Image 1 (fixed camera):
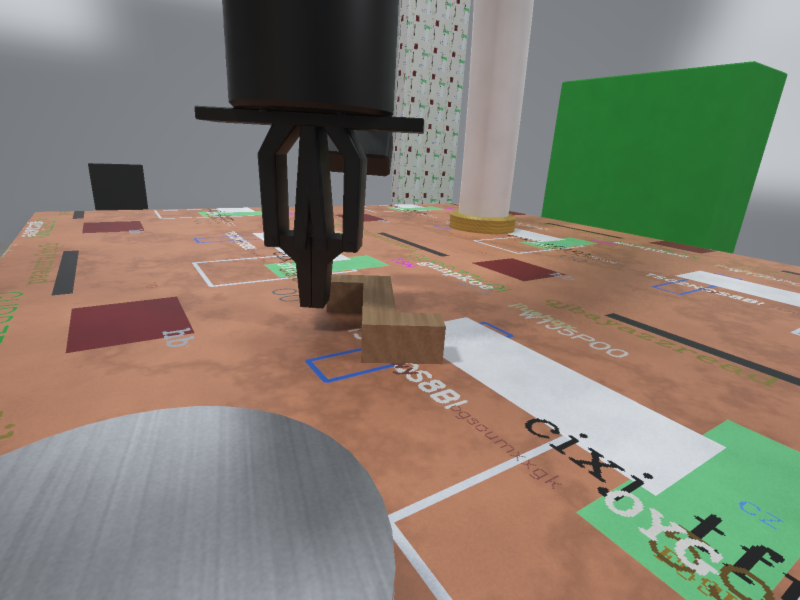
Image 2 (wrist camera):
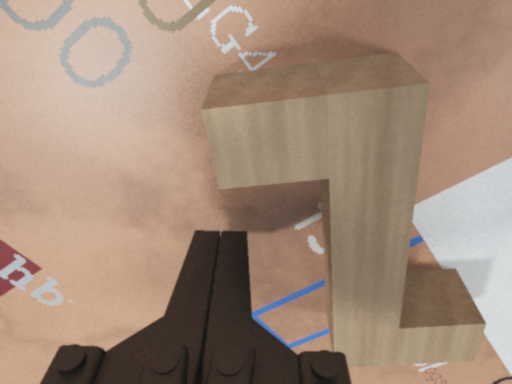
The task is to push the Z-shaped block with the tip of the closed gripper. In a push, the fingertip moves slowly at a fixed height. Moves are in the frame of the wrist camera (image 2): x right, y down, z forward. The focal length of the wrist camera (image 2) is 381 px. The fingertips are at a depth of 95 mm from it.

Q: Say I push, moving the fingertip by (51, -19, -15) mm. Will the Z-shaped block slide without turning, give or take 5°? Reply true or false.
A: false
